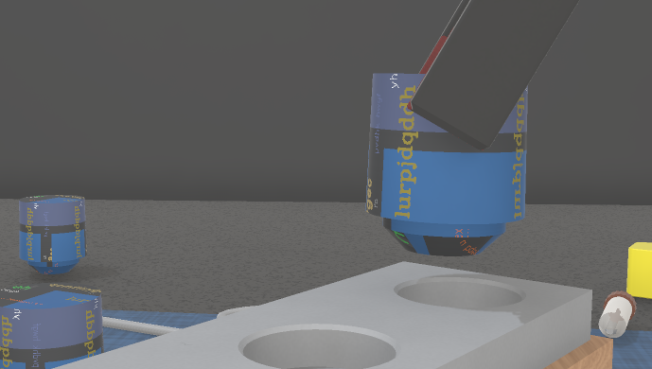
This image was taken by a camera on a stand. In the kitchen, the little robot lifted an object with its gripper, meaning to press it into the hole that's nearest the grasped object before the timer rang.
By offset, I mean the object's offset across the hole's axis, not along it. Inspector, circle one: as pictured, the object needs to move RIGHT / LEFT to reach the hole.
Right
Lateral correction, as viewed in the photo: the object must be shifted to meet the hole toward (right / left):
Right
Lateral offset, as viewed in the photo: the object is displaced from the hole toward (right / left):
Left
